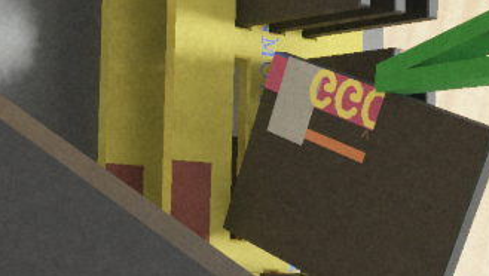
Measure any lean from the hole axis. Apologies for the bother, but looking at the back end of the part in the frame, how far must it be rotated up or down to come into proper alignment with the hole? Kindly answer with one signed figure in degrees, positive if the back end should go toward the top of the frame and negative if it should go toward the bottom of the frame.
+22°
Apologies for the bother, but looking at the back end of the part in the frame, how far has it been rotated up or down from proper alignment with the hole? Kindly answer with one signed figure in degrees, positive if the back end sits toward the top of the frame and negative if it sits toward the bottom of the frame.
-22°
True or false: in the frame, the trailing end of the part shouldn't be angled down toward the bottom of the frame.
True
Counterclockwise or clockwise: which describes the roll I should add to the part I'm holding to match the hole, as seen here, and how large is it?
Clockwise, 2°.
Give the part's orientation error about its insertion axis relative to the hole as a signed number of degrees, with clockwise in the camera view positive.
-2°
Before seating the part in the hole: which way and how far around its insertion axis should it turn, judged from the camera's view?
clockwise 2°
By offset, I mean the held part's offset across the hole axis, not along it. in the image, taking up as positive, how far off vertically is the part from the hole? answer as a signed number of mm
+1 mm
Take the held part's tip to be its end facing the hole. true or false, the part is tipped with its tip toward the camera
false
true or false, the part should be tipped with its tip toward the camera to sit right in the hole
true
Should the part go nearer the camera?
No
